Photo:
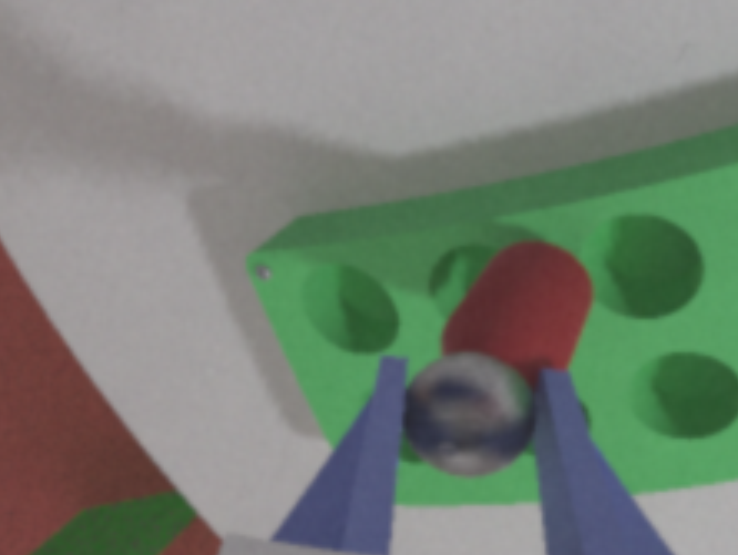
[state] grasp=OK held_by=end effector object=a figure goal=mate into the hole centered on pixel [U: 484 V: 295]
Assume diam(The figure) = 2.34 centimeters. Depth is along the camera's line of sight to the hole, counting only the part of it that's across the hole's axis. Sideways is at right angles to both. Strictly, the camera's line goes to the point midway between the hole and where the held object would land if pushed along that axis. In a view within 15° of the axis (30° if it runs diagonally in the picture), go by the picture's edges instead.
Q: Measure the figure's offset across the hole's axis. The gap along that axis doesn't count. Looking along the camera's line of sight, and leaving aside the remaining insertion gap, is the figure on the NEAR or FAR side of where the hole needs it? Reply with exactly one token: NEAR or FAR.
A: NEAR
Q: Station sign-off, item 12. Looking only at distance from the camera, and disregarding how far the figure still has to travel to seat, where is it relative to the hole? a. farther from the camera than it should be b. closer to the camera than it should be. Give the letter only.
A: b
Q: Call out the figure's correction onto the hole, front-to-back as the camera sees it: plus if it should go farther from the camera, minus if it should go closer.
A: +12 mm
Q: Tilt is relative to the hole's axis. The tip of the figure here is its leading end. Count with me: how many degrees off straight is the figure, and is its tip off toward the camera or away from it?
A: 6 degrees, away from the camera.
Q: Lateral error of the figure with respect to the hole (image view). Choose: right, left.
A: Right
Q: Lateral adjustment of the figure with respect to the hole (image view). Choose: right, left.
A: Left
